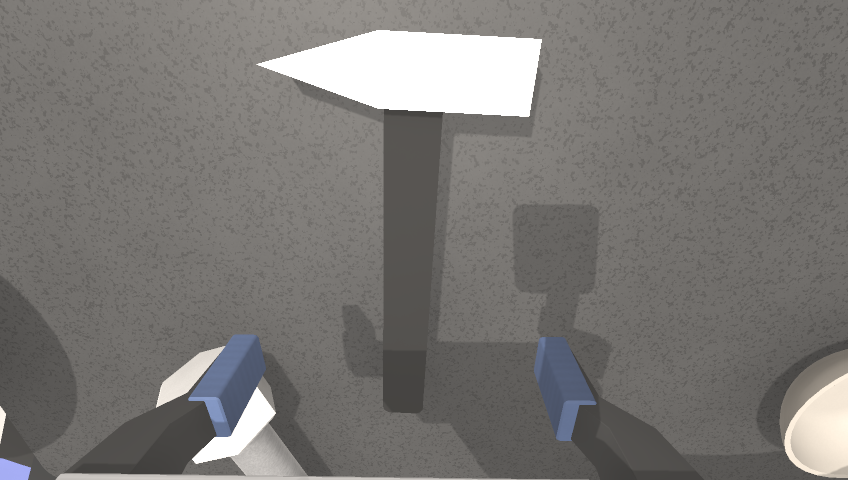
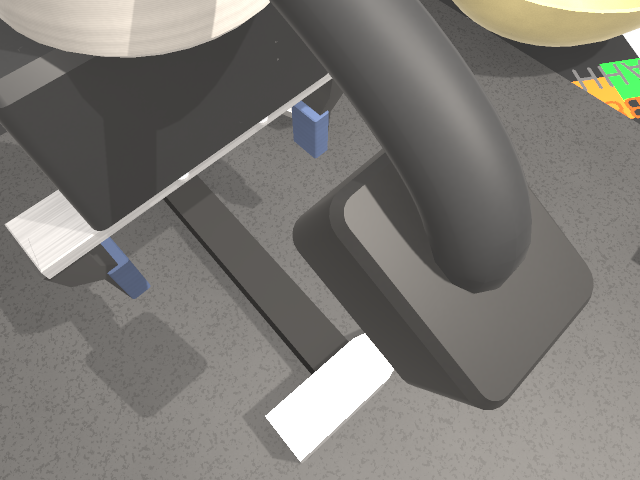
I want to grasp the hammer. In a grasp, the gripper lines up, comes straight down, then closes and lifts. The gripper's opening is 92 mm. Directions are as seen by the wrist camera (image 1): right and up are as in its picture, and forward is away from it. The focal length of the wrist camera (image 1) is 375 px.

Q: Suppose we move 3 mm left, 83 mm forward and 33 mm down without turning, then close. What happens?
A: It swings in the fingers, since they grip too far from its center of mass.

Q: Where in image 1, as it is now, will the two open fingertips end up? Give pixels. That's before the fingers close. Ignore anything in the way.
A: (320, 366) and (485, 367)
